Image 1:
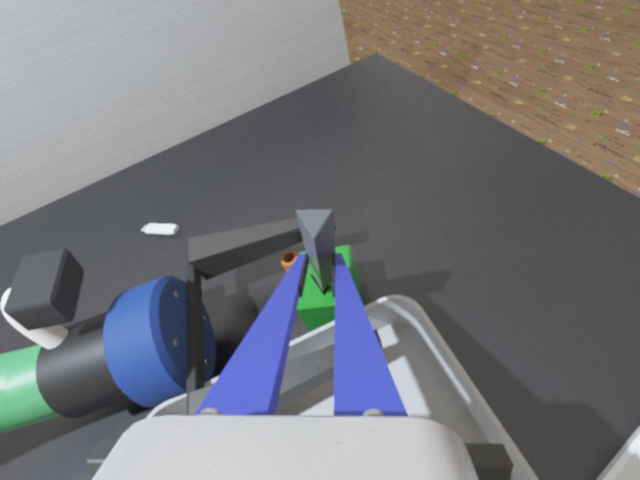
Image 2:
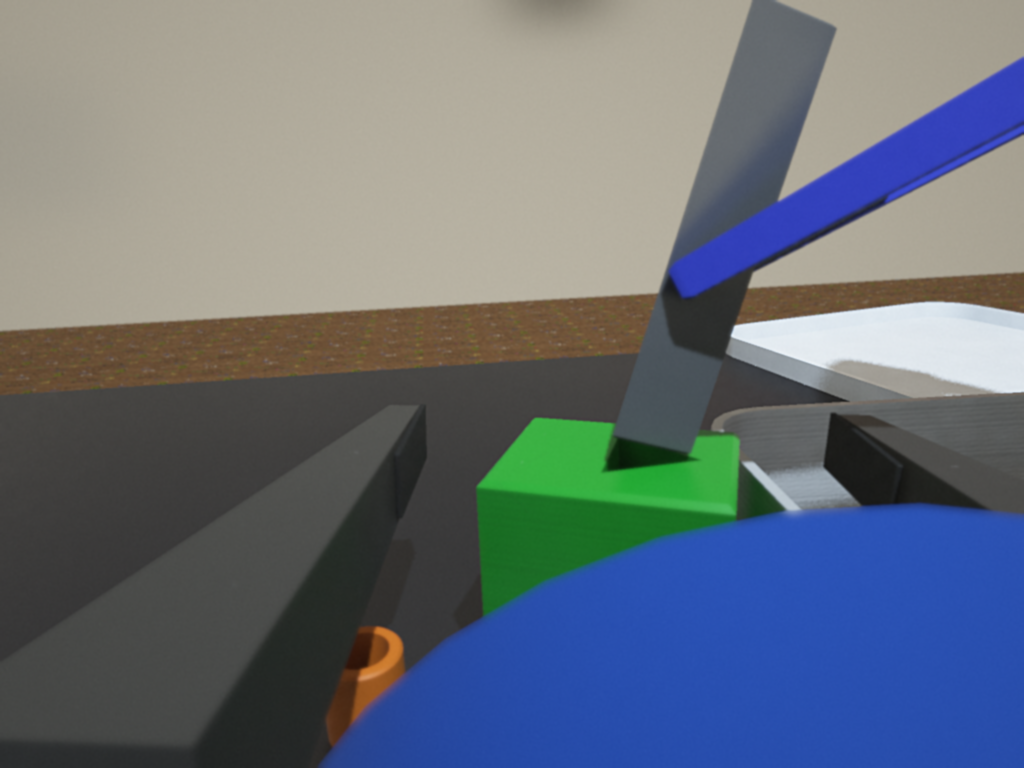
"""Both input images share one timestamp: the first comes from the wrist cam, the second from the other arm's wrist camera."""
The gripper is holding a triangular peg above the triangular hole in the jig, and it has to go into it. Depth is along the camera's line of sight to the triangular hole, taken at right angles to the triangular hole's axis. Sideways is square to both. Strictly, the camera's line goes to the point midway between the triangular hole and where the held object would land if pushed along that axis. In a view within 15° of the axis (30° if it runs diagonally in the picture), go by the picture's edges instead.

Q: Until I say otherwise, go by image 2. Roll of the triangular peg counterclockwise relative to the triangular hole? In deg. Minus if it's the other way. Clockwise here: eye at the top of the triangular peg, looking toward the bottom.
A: -2
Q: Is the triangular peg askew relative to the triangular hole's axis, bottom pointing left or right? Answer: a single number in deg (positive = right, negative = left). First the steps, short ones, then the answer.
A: Bottom at (642, 439)
50 mm back along its center line: (724, 189)
If it were straight, that would be at (647, 177)
The difference has a component of 80.4 px right
At about 5.64 px/mm, that's 80.4 / 5.64 = 14.3 mm
Its top leans asin(14.3 / 50) = 17° that way, so its bottom points left
Answer: -17
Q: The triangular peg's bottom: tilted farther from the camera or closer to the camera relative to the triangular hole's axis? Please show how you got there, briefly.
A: If it were straight, the triangular peg would be seen about 69° from end-on
It's seen about 79° from end-on
Its top leans 79 - 69 = 10° farther from the camera, so its bottom points closer to the camera
Answer: Closer
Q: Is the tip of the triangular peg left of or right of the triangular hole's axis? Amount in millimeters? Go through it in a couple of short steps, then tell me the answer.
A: Bottom at (642, 439), triangular hole at (640, 454)
Gap along the axis ≈ 3.4 mm
Pushed straight in, it lands at (642, 455)
Its miss has a component of 1.8 px right
Scale that way ≈ 5.08 px/mm
Offset = 1.8 / 5.08 = 0.4 mm
Answer: 0.4 mm right
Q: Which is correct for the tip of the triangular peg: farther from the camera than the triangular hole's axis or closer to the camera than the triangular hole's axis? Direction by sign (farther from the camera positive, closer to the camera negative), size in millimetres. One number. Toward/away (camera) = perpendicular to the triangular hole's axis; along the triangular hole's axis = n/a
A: -0.1
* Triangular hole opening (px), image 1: (324, 280)
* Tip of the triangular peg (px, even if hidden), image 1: (323, 278)
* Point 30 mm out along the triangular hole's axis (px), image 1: (312, 253)
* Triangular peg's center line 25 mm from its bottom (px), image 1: (321, 264)
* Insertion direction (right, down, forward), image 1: [0.24, 0.62, 0.75]
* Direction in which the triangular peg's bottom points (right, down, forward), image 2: [-0.27, 0.95, 0.18]
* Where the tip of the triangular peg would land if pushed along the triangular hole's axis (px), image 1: (324, 280)
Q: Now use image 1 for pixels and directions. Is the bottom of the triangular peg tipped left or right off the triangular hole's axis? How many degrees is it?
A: 5° left
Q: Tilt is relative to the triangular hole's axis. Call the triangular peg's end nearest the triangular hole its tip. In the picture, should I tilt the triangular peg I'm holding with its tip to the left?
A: No
